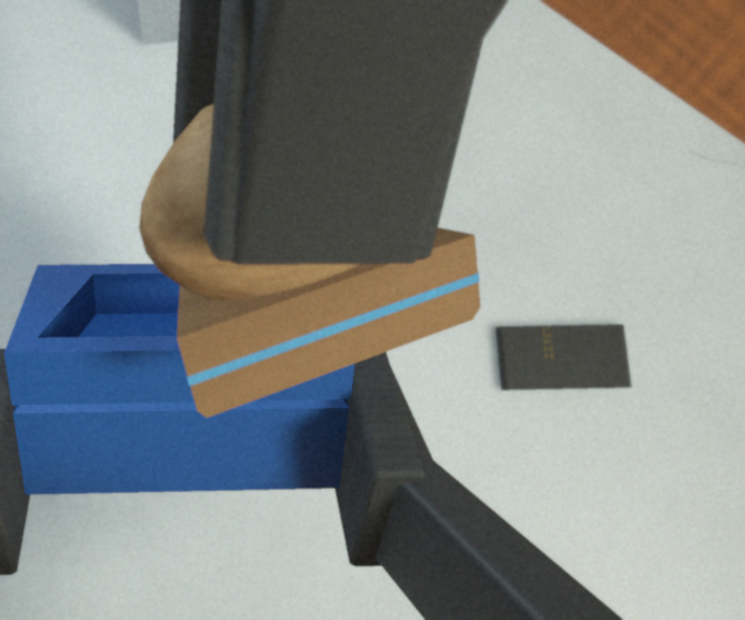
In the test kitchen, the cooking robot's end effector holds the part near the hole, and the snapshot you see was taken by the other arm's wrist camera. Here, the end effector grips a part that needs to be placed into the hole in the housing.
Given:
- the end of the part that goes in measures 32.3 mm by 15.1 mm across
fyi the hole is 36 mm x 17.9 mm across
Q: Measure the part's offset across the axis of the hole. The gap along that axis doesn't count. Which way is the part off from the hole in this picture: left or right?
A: right
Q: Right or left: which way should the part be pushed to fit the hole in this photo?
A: It should be pushed to the left.
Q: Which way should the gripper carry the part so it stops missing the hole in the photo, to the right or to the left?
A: It should carry it to the left.
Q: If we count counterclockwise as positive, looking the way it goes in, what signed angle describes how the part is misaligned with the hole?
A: 15.2°
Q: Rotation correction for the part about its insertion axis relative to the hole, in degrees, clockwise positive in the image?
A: +15.2
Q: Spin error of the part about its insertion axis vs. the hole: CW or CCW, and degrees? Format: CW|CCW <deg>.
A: CCW 15.2
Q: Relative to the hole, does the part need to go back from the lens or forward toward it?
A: Back from the lens, 16.1 mm.
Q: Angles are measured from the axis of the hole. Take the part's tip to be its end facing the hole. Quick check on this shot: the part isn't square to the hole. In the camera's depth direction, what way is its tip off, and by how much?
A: Toward the camera, 2.7°
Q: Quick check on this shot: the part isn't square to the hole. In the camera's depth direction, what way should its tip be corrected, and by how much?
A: Away from the camera, 2.7°
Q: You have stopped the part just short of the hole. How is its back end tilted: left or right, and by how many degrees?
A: Left, 13.5°
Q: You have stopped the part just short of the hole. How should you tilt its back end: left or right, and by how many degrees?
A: Right, 13.5°
